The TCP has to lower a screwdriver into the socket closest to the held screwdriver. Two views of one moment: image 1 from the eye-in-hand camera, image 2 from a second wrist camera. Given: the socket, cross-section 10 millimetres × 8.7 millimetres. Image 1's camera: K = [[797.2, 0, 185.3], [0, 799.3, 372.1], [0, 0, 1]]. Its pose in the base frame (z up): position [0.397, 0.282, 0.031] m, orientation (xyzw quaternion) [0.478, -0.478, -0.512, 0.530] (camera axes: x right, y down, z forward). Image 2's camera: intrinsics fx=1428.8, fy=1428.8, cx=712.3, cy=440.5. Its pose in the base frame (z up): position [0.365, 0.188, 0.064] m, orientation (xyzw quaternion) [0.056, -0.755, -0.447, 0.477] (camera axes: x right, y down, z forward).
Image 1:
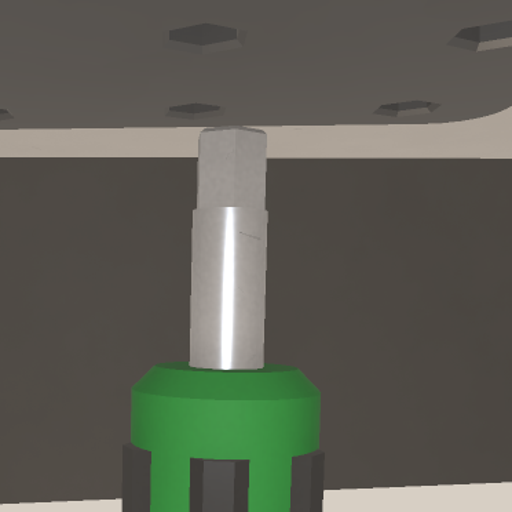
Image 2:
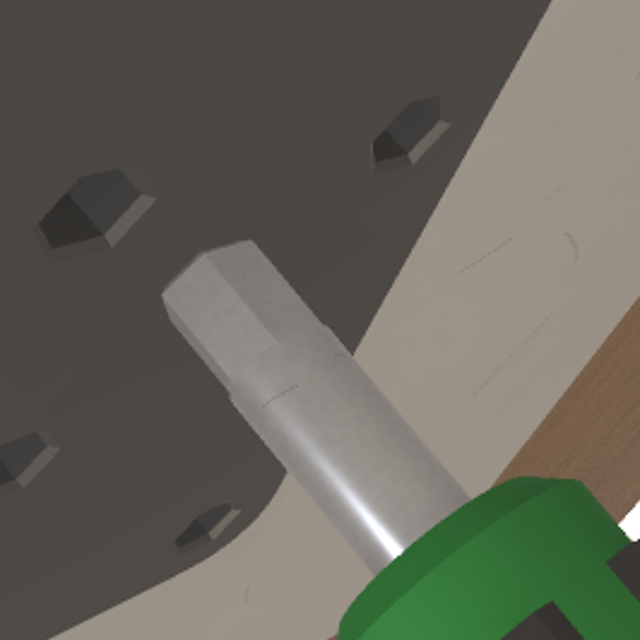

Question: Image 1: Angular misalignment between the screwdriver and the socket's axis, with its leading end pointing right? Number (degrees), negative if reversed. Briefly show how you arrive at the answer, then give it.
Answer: Leading end at x=232, y=132
30 mm back along its center line: x=226, y=365
If it were straight, that would be at x=234, y=365
The difference has a component of 8.5 px left
At about 7.59 px/mm, that's 8.5 / 7.59 = 1.1 mm
Its back end leans asin(1.1 / 30) = 2° that way, so its leading end points right
So: 2
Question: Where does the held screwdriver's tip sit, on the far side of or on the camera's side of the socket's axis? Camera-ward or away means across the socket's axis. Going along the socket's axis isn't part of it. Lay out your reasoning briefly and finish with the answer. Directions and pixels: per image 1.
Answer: Image 1: leading end at x=232, y=132, socket at x=203, y=39
Image 2: leading end at x=206, y=275, socket at x=96, y=213
Let g be the gap along the axis, d the offset away from image 1's camera, and s the offset to the right in image 1
s ≈ 3.4 mm
In image 1 it looks 11.1 mm out along the axis: 0.95 g + 0.3 d = 11.1
In image 2 it looks 3.4 mm across the axis (right is positive): 0.82 d + 0.57 s = 3.4
Solving: g = 11.1 mm, d = 1.8 mm
So: Far side
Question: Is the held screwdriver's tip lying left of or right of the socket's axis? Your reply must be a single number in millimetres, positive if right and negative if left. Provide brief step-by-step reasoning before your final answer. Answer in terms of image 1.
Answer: Leading end at x=232, y=132, socket at x=203, y=39
Gap along the axis ≈ 11.1 mm
Pushed straight in, it lands at x=231, y=43
Its miss has a component of 27.0 px right
Scale that way ≈ 7.92 px/mm
Offset = 27.0 / 7.92 = 3.4 mm
So: 3.4
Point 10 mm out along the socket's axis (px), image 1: x=205, y=121
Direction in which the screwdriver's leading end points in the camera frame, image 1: [0.02, -1.00, -0.08]
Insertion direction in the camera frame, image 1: [-0.02, -1.00, -0.09]
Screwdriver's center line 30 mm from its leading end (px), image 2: x=436, y=553
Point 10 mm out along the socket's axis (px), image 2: x=170, y=299
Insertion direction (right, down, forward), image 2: [-0.67, -0.73, 0.15]
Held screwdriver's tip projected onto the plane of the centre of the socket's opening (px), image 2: x=123, y=180
